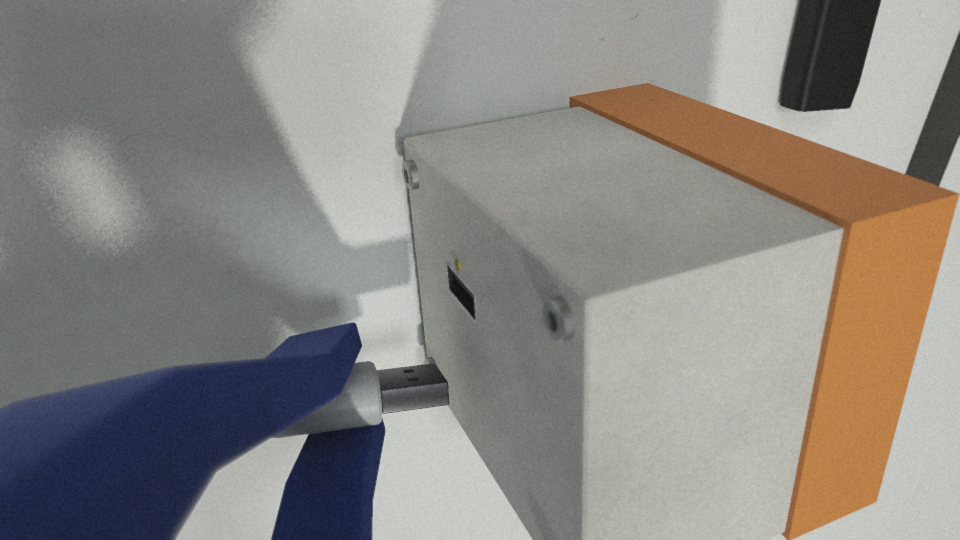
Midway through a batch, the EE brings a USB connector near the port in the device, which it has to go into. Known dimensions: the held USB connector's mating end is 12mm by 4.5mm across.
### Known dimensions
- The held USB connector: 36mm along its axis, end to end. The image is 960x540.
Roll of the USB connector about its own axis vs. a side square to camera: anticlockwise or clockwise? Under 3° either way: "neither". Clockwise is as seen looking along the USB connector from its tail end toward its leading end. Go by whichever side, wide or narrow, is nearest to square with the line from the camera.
Clockwise
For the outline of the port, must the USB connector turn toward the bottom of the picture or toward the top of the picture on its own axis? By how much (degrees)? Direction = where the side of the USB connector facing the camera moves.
Down, 17°
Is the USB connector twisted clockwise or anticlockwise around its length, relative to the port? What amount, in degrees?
Anticlockwise, 17°
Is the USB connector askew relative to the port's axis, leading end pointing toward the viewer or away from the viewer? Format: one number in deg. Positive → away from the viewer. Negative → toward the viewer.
-4
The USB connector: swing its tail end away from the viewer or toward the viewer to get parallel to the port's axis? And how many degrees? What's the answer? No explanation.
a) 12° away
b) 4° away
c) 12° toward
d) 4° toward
d
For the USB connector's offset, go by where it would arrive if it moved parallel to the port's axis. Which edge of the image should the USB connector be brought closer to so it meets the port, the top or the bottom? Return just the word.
top
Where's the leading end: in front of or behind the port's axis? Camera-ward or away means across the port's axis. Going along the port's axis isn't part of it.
Behind
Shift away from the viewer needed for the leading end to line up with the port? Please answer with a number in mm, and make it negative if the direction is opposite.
-10.4
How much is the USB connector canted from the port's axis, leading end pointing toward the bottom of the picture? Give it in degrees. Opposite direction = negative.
9
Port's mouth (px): (461, 291)
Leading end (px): (442, 383)
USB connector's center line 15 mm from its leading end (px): (360, 393)
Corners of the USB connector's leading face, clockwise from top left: (435, 362), (448, 381), (449, 405), (436, 385)
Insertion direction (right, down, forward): [0.92, -0.23, 0.32]
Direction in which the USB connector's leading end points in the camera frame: [0.97, -0.09, 0.24]
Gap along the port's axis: 5.0 mm
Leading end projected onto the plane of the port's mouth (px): (467, 375)
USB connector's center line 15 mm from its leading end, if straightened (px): (363, 406)
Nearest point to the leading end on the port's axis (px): (434, 298)
